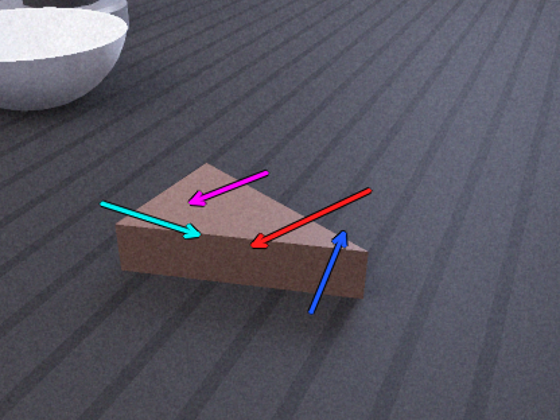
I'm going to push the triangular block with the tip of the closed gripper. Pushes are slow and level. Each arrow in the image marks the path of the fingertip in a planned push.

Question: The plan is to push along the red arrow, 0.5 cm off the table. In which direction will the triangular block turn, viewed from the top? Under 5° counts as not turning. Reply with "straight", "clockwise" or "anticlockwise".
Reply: clockwise
